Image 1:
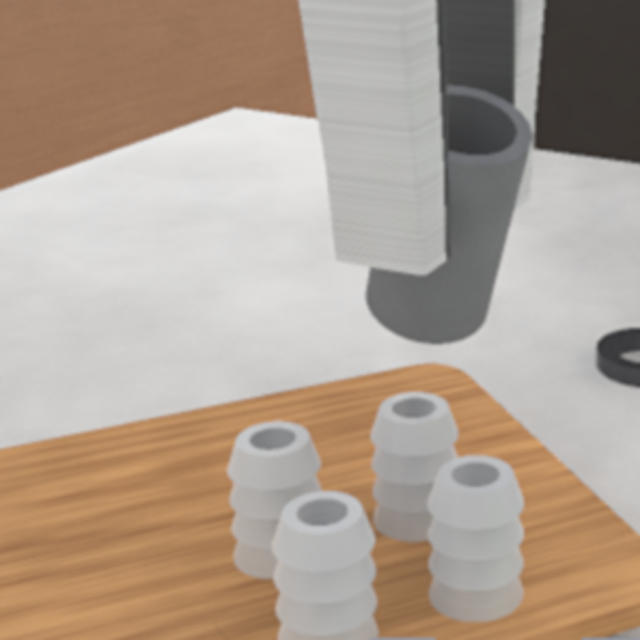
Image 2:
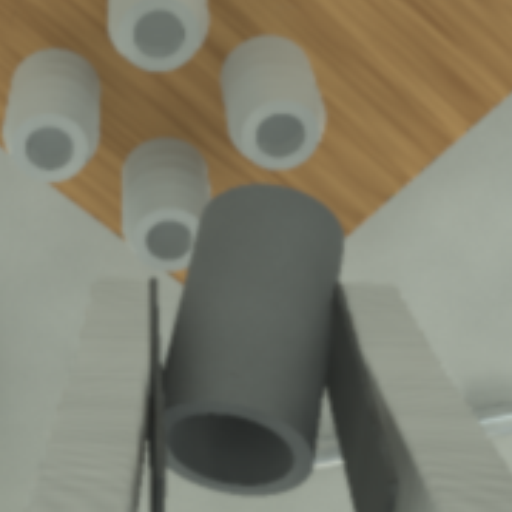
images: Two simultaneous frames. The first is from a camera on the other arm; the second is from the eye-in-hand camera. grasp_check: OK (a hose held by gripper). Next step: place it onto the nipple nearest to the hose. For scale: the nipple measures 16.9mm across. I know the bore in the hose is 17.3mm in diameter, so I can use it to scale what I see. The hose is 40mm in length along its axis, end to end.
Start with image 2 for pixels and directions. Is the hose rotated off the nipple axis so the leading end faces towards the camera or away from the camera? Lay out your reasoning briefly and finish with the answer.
Leading end at (271, 233)
30 mm back along its center line: (240, 391)
If it were straight, that would be at (295, 348)
The difference has a component of 41.2 px away from the camera
At about 5.88 px/mm, that's 41.2 / 5.88 = 7.0 mm
Its tail end leans asin(7.0 / 30) = 13° that way, so its leading end points towards the camera
Final answer: Towards
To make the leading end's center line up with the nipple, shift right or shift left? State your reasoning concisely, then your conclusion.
Leading end at (271, 233), nipple at (280, 135)
Gap along the axis ≈ 24.1 mm
Pushed straight on, it lands at (256, 161)
Its miss has a component of 29.0 px left
Scale that way ≈ 5.93 px/mm
Offset = 29.0 / 5.93 = 4.9 mm
Final answer: Right
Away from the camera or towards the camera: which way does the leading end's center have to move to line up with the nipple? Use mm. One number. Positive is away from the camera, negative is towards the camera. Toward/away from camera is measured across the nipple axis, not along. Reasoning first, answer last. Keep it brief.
Image 2: leading end at (271, 233), nipple at (280, 135)
Image 1: leading end at (426, 302), nipple at (414, 407)
Let g be the gap along the axis, d the offset away from image 2's camera, and s the offset to the right in image 2
s ≈ -4.9 mm
In image 2 it looks 14.4 mm out along the axis: 0.46 g + 0.89 d + 0.02 s = 14.4
In image 1 it looks 18.9 mm out along the axis: 0.89 g - 0.09 d + 0.44 s = 18.9
Solving: g = 24.0 mm, d = 3.9 mm
Final answer: -3.9
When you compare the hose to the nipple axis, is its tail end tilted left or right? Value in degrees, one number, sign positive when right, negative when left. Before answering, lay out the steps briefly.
Leading end at (271, 233)
30 mm back along its center line: (240, 391)
If it were straight, that would be at (295, 348)
The difference has a component of 64.1 px left
At about 7.37 px/mm, that's 64.1 / 7.37 = 8.7 mm
Its tail end leans asin(8.7 / 30) = 17° that way, so its leading end points right
Final answer: -17
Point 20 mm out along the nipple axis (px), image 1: (412, 311)
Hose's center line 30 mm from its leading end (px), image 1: (455, 170)
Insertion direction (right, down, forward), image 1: [0.00, 0.95, 0.31]
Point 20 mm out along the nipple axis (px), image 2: (294, 192)
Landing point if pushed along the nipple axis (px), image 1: (428, 421)
